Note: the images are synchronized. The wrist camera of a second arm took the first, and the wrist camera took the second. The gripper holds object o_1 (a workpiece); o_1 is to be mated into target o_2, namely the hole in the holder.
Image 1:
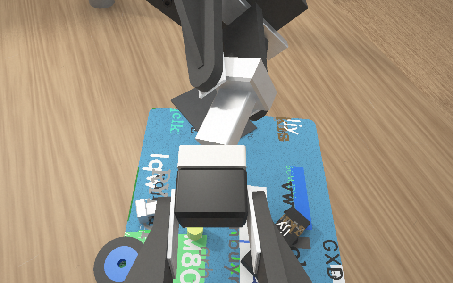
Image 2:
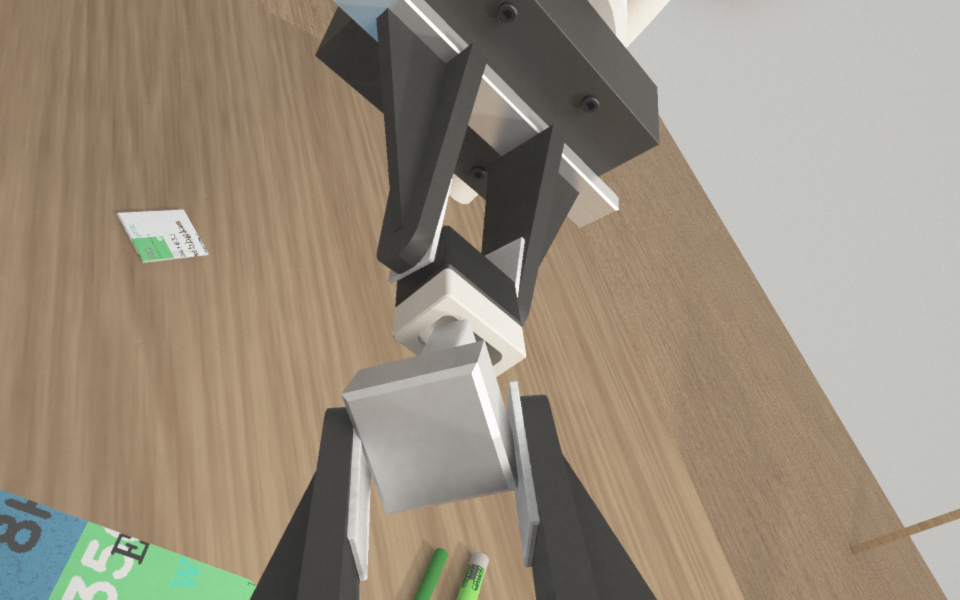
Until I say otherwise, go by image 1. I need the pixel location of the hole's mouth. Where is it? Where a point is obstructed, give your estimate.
(213, 154)
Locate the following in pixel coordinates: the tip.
(214, 145)
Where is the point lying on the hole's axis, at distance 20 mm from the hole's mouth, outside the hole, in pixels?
(213, 109)
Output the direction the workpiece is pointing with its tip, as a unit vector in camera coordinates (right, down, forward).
[-0.39, 0.86, -0.32]
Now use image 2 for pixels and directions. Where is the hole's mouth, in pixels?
(460, 347)
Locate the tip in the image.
(461, 357)
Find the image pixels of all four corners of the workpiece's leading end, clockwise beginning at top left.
(432, 326), (468, 318), (490, 387), (454, 395)
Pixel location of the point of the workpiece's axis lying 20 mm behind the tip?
(444, 402)
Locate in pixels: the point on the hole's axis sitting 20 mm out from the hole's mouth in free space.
(464, 427)
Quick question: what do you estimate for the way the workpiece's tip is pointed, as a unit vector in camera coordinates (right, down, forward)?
[0.11, -0.29, 0.95]
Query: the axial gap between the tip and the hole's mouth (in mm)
3.3
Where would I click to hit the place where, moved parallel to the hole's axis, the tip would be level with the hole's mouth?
(461, 345)
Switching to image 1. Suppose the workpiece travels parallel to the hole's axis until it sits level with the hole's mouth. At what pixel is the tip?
(213, 153)
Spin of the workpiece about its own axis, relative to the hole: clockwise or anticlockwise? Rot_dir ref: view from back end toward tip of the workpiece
Clockwise
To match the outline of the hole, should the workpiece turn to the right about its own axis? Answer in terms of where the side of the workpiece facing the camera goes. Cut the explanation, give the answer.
Yes
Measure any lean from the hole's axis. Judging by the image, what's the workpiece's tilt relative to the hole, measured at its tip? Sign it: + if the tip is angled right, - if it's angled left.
-23°
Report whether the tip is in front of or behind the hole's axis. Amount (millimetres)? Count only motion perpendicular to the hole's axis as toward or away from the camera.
0.4 mm in front
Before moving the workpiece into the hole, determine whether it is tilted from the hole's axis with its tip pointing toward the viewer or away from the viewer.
Away
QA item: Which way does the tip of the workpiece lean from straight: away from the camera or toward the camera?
The tip leans 10° away from the camera.
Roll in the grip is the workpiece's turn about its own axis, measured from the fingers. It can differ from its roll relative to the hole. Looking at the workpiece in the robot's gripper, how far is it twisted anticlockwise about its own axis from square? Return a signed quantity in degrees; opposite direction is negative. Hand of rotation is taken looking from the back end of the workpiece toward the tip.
15
